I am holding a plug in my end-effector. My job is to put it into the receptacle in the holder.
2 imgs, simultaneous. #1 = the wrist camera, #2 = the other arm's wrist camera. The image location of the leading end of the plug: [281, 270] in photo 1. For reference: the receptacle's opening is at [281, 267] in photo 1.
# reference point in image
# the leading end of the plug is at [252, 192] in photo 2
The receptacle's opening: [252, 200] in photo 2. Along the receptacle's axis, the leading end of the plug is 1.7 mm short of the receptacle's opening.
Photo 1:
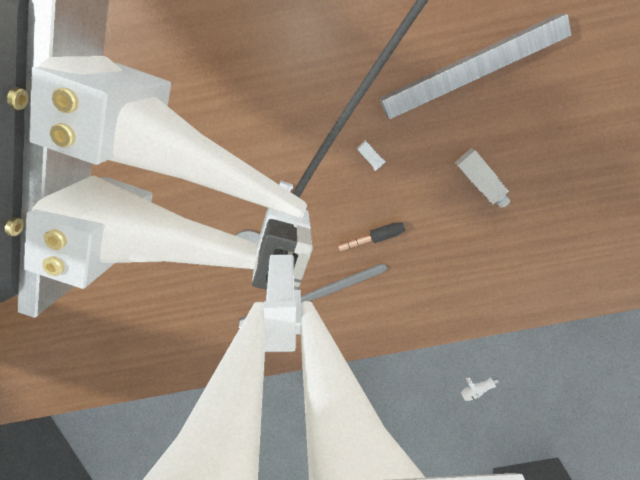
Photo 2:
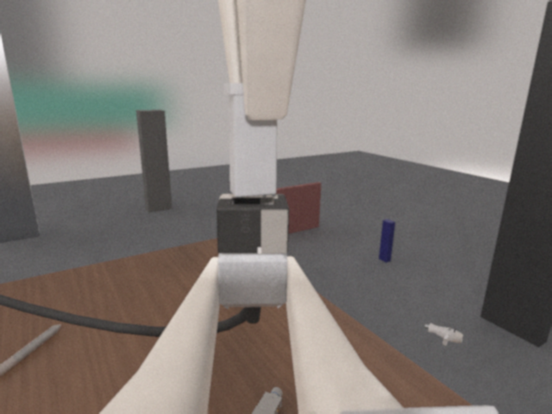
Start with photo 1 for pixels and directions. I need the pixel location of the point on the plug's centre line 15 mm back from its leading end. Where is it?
[280, 307]
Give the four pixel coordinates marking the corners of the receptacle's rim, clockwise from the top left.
[275, 247], [299, 253], [288, 286], [264, 280]
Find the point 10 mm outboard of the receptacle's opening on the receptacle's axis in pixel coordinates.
[281, 289]
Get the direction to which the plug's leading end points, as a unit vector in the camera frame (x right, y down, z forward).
[-0.06, -0.45, 0.89]
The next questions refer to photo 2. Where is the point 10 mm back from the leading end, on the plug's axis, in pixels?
[252, 146]
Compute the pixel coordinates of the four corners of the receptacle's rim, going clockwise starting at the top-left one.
[231, 196], [273, 196], [275, 204], [230, 204]
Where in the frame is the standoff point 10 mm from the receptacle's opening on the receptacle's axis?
[252, 154]
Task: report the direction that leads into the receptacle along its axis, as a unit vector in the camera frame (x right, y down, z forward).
[-0.02, 0.96, 0.29]
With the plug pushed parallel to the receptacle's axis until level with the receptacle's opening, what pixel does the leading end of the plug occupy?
[252, 200]
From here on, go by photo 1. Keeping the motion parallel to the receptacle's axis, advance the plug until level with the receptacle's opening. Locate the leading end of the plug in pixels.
[281, 267]
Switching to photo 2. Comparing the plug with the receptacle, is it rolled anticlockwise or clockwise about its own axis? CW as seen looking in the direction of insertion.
Anticlockwise
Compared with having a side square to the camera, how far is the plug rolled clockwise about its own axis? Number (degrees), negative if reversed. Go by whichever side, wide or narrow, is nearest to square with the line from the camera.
-16
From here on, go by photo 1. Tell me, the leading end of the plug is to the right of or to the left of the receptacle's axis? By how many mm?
0 mm
